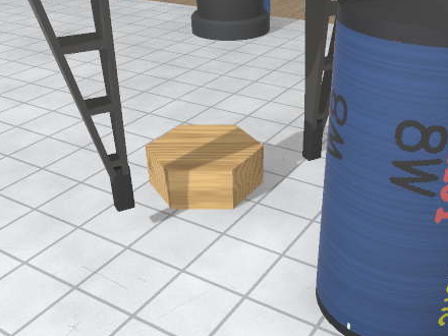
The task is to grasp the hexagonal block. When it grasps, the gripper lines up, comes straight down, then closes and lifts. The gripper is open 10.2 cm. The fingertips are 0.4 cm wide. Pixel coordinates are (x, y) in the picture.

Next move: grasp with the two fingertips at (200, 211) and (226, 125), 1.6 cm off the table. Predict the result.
It's held firmly, and lifts cleanly.
